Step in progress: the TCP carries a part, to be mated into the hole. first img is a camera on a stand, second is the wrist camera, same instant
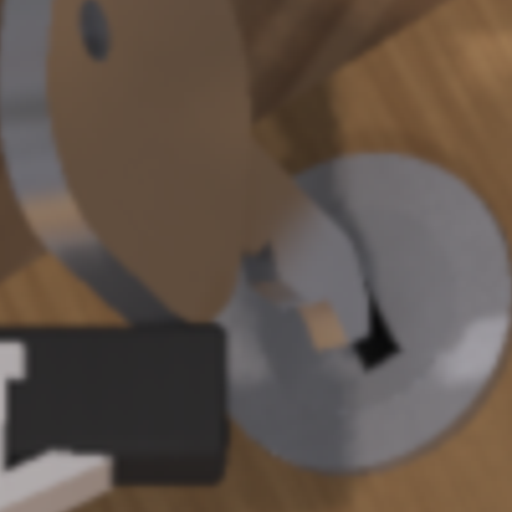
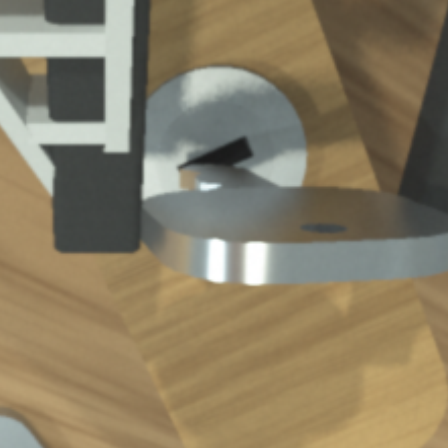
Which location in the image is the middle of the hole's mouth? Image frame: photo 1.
[356, 308]
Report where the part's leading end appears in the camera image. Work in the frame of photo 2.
[201, 174]
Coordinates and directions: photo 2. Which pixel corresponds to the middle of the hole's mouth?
[215, 161]
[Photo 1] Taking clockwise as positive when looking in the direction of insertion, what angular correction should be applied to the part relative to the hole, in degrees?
-25°
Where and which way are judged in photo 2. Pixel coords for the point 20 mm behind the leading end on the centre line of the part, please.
[248, 203]
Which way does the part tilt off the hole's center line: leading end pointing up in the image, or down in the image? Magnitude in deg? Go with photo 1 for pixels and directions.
9° down
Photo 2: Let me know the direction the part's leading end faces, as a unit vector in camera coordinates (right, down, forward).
[-0.16, -0.32, 0.94]
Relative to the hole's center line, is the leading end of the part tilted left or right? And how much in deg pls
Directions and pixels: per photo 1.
5° right
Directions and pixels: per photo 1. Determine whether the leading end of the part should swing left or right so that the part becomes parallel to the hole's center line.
left
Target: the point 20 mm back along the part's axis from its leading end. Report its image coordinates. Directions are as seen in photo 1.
[224, 191]
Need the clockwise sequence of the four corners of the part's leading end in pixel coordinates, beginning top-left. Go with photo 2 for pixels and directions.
[190, 165], [211, 164], [211, 183], [190, 184]
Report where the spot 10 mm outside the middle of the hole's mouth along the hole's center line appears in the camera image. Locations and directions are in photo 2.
[224, 179]
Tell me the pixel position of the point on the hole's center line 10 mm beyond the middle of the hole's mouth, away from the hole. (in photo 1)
[304, 265]
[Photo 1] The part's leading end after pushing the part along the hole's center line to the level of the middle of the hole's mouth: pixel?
[369, 334]
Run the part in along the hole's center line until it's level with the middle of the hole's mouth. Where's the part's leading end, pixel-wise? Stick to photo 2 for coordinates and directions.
[198, 168]
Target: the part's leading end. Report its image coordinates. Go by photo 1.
[352, 320]
